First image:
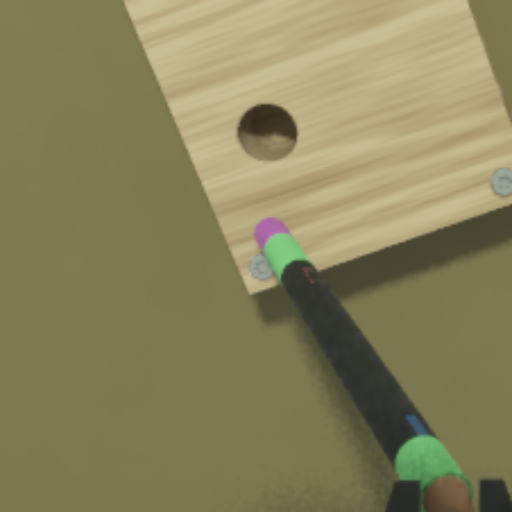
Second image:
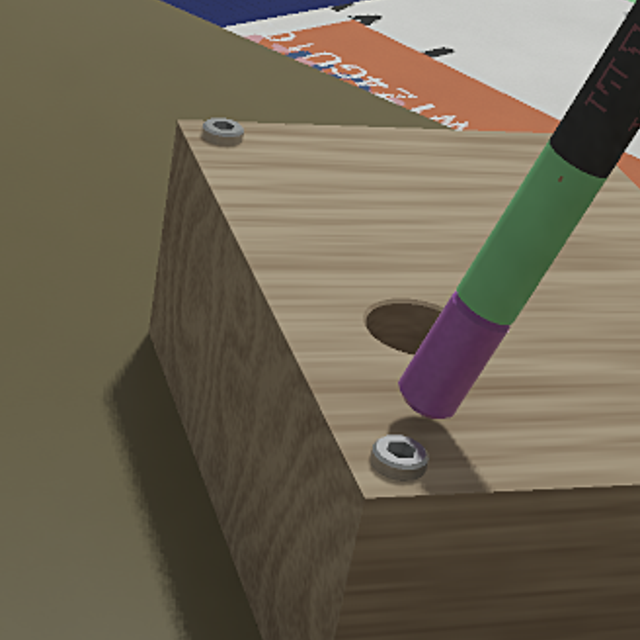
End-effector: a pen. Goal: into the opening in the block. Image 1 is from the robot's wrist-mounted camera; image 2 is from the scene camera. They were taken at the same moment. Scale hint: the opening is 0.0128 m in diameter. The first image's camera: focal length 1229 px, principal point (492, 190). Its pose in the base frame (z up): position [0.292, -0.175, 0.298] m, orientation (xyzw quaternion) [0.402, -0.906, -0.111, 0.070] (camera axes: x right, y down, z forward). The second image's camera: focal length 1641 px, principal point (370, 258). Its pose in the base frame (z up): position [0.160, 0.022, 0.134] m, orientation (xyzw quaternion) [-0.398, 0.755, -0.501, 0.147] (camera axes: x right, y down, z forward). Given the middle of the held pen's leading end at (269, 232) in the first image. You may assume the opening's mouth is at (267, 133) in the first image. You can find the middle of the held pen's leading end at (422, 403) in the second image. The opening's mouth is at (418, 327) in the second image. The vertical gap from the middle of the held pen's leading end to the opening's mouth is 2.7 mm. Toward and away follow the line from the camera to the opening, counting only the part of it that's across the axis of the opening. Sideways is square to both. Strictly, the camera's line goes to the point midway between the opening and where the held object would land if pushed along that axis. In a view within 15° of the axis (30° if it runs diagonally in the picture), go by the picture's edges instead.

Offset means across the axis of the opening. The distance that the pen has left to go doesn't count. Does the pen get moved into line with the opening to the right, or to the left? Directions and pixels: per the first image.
left
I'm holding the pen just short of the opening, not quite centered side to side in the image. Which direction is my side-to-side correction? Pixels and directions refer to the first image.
Leftward.
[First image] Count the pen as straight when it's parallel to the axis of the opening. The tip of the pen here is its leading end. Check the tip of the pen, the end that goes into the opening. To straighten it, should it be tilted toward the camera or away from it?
Toward the camera
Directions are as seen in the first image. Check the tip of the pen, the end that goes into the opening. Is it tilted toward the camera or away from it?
Away from it
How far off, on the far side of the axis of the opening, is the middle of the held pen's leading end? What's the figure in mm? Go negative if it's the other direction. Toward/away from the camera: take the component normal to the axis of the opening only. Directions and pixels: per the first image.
19
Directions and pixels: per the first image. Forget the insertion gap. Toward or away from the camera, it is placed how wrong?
Too far away from the camera
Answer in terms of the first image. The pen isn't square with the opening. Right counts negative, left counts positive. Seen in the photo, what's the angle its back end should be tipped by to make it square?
14.8°
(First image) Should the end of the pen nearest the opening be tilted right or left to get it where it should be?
right
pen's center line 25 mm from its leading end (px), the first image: (291, 264)
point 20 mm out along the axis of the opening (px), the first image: (253, 155)
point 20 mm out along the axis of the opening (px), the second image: (450, 179)
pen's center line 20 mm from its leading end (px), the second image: (514, 259)
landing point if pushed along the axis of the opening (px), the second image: (417, 423)
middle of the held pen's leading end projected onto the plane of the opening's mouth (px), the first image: (271, 228)
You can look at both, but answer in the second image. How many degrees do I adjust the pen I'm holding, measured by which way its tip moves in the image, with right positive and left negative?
17.4°
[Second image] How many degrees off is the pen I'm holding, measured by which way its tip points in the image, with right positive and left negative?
-17.4°
